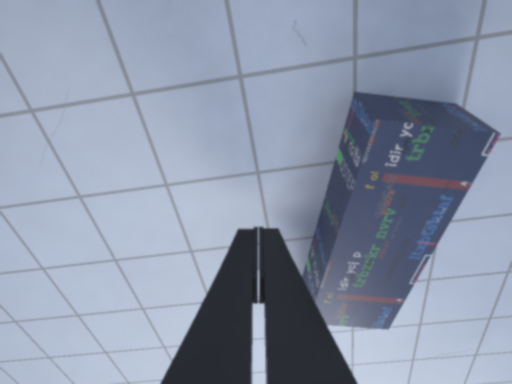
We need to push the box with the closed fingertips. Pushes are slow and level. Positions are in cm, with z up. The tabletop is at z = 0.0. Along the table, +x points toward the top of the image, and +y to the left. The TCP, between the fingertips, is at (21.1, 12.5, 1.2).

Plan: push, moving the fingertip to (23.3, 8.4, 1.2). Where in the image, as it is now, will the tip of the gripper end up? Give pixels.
(387, 188)

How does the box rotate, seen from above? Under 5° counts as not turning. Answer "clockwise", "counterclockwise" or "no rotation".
clockwise
